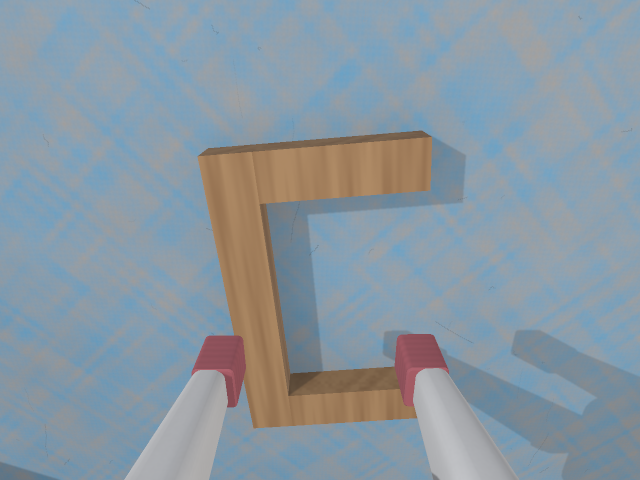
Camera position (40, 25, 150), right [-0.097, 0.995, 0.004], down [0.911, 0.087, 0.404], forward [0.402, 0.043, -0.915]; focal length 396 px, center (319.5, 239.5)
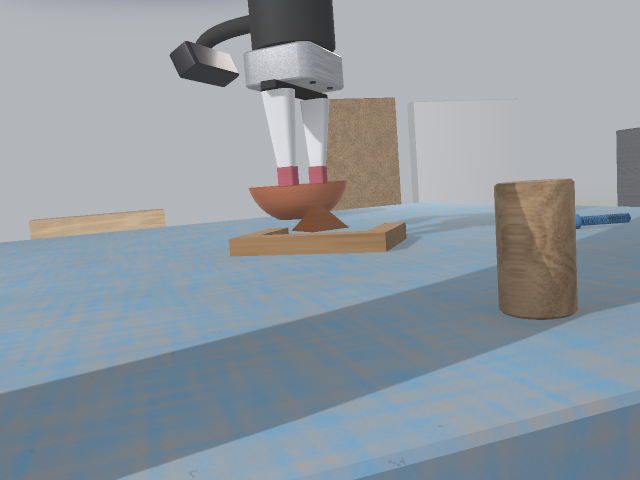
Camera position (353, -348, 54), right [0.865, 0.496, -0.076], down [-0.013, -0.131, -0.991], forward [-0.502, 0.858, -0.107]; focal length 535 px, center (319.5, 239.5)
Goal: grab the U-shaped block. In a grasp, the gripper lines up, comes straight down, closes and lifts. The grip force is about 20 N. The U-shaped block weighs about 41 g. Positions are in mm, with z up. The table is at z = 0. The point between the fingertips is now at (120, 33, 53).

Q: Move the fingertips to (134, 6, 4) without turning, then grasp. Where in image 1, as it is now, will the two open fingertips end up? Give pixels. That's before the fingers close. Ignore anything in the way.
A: (198, 297) and (305, 297)

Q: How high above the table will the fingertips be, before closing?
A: 4 mm

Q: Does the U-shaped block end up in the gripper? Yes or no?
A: Yes

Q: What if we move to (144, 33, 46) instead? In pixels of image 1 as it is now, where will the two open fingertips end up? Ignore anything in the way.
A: (246, 394) and (379, 393)

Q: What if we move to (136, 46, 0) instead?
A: (293, 304) and (396, 303)

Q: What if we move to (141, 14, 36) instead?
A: (198, 363) and (324, 363)

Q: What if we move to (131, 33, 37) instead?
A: (252, 347) and (381, 347)
